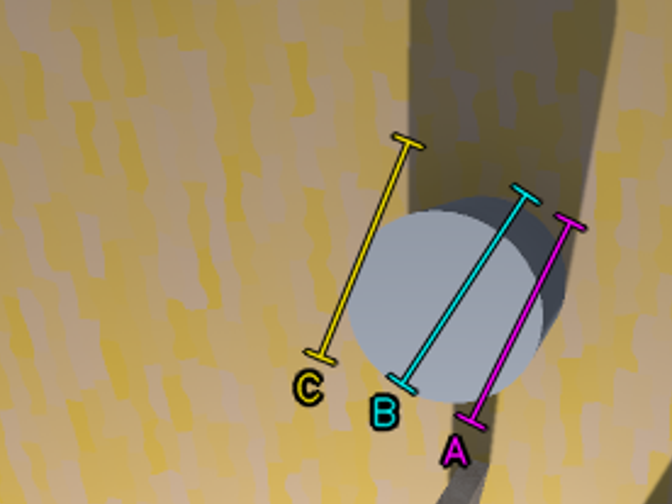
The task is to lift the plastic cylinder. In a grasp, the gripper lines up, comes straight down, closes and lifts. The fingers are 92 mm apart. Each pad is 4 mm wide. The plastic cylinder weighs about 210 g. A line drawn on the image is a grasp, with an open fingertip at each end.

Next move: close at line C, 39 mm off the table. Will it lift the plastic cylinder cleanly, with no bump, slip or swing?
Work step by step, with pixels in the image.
Open fingertips: (320, 357) and (408, 141)
Way in: clear.
Between the pads: nothing. They close 3 mm to the side of it.
Answer: No
